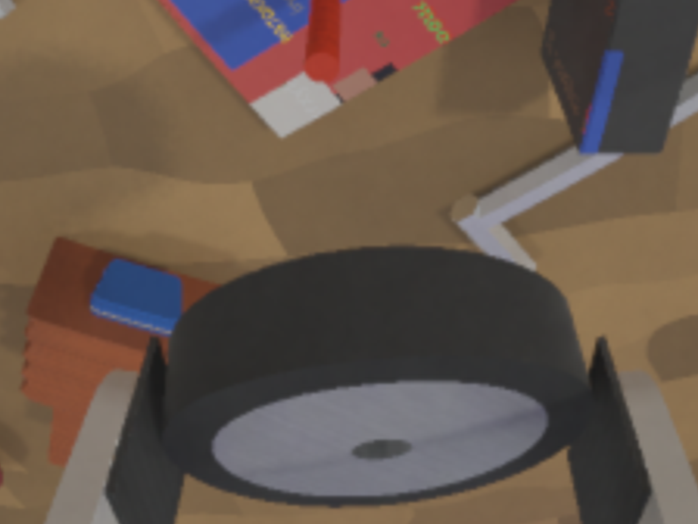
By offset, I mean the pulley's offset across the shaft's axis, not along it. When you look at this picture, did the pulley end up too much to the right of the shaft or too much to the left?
right

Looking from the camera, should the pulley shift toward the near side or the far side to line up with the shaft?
Near side

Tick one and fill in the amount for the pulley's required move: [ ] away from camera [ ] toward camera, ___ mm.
Toward camera, 1.8 mm

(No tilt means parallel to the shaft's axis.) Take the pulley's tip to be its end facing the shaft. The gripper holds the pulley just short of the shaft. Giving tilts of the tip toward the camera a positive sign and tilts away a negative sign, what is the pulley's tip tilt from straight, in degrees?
+10°

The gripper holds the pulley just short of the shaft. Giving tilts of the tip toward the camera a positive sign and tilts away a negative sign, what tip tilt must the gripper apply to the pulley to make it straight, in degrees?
-10°

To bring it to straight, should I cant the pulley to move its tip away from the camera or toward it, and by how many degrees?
Tip away from the camera, 10°

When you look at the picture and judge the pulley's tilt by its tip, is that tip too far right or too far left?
The tip is too far left.

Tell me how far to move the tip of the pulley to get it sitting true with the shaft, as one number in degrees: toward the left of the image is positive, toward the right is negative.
-4°
